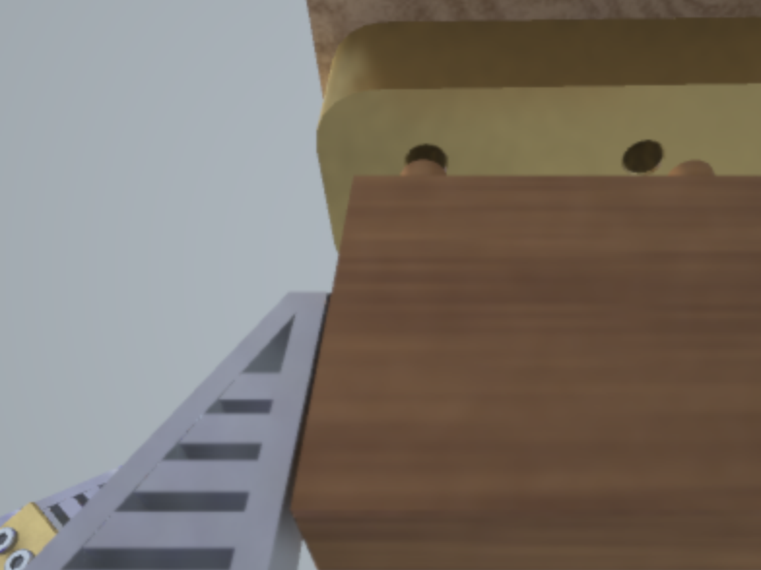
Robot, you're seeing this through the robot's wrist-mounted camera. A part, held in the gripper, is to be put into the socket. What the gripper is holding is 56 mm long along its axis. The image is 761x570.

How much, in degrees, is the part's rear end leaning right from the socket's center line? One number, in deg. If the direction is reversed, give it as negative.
-1.9
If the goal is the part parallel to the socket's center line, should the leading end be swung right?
no
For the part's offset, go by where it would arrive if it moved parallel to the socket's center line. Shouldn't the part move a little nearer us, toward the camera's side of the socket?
No
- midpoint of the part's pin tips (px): [556, 176]
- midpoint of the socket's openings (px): [535, 160]
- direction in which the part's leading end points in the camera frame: [0.00, -0.72, 0.70]
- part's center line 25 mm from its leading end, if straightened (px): [583, 296]
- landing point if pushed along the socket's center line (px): [541, 110]
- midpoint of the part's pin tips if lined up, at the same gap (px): [548, 228]
